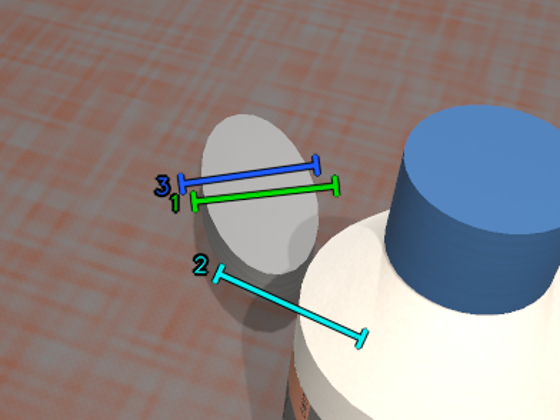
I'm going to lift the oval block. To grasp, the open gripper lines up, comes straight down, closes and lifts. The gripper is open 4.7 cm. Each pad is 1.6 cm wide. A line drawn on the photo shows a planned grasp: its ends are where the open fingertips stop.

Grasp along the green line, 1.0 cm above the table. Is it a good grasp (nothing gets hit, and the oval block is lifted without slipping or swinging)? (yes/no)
yes
